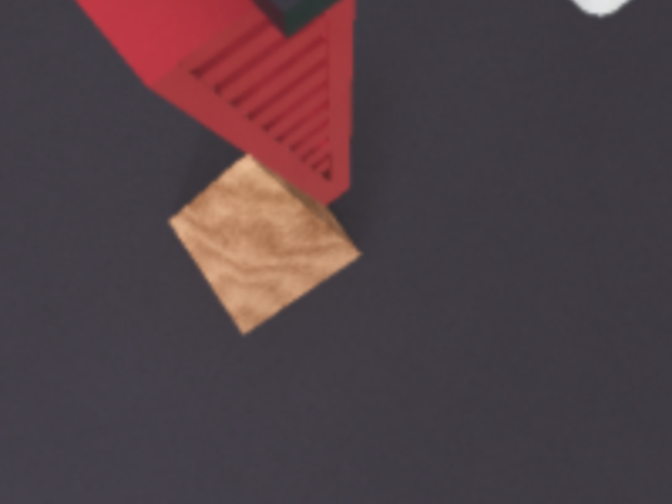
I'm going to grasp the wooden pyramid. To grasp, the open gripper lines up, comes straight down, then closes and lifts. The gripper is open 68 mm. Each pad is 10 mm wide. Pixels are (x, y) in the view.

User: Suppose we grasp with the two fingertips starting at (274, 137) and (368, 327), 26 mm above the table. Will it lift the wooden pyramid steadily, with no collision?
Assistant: Yes
